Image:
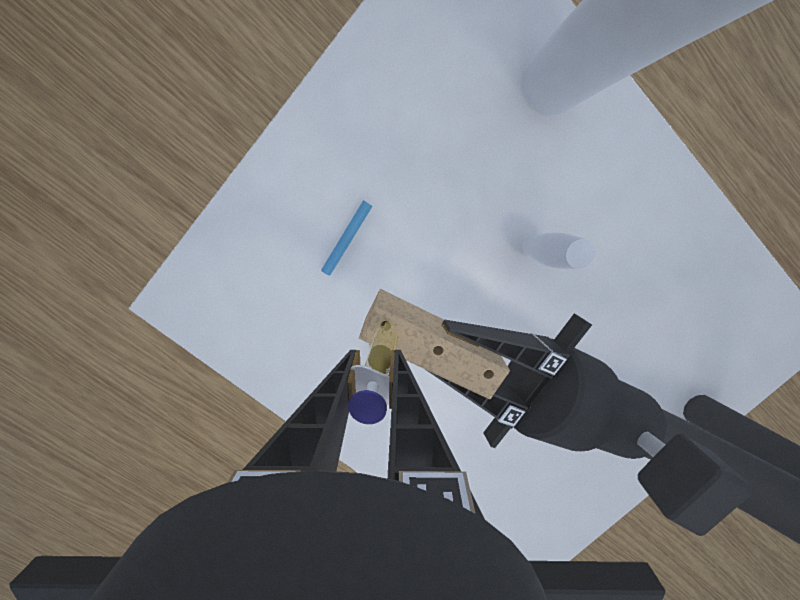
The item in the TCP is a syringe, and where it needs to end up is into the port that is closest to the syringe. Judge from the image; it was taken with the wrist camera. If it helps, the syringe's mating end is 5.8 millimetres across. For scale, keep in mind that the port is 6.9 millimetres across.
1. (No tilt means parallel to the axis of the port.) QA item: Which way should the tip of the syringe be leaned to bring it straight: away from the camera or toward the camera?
The tip should be leaned 3° away from the camera.
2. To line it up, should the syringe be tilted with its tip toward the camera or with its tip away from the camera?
Tilt it 3° with its tip away from the camera.
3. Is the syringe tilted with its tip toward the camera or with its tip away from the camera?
It's tilted 3° with its tip toward the camera.
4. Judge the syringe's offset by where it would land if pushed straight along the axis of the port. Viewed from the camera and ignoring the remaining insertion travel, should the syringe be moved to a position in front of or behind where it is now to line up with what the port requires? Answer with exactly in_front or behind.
behind
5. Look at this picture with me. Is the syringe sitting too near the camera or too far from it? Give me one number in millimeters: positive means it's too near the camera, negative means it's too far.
+2.2 mm
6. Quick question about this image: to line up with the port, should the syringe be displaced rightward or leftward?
It should be displaced leftward.
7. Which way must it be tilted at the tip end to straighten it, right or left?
left
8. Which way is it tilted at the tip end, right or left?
right
